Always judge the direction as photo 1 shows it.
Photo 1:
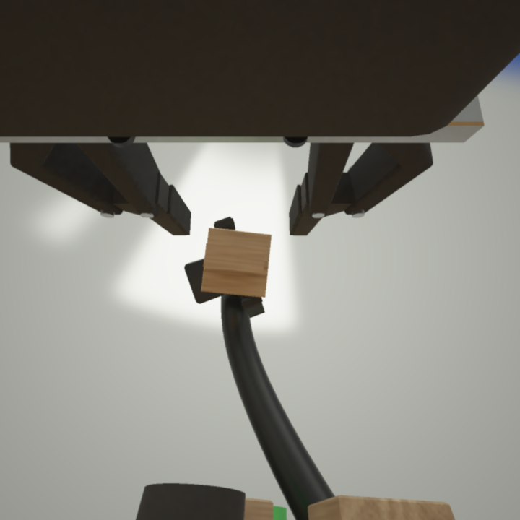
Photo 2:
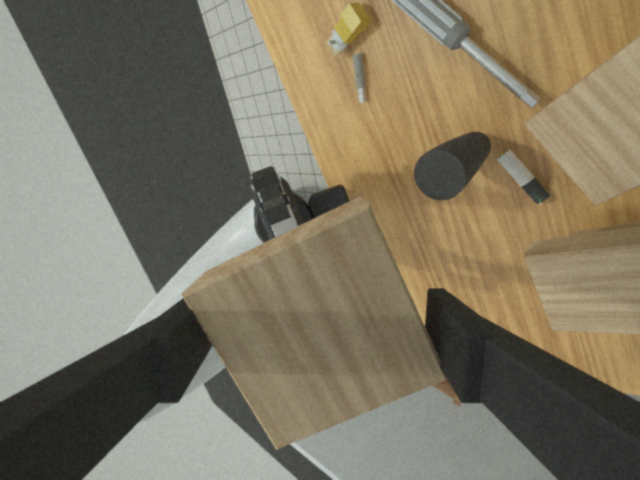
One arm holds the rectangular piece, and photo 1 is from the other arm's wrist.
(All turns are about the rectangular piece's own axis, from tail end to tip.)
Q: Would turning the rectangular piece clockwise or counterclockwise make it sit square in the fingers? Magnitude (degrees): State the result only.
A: Counterclockwise, 26 deg
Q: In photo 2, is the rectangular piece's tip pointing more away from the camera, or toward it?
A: Away
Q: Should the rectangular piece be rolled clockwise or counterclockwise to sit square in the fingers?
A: Counterclockwise
